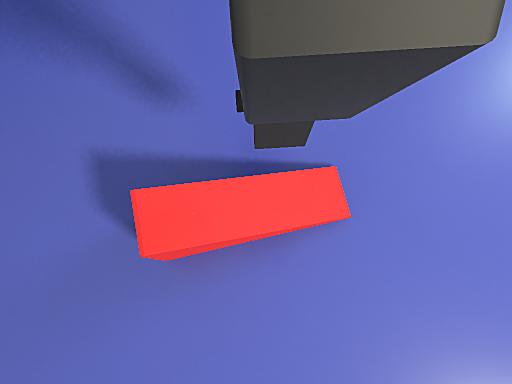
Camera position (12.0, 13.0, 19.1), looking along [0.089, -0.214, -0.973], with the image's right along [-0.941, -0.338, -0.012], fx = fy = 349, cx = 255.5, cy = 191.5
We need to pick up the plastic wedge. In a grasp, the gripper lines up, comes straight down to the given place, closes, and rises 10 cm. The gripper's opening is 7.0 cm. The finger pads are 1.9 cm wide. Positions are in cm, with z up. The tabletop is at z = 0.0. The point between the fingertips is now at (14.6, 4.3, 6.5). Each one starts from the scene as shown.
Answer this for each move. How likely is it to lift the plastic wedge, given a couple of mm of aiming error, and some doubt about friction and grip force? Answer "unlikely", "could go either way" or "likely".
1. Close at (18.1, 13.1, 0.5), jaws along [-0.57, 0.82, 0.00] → likely
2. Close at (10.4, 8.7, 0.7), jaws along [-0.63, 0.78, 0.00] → could go either way
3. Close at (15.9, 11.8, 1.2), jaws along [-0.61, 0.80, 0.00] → likely
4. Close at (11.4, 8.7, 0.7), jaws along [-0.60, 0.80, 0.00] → likely
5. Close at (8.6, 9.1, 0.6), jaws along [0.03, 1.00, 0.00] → unlikely
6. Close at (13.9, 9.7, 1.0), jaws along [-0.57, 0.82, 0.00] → likely
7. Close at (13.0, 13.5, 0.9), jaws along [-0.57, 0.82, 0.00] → unlikely
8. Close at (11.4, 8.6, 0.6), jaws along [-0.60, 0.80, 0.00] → likely
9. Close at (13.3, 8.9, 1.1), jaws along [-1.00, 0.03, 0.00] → unlikely
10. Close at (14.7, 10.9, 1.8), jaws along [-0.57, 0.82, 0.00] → likely
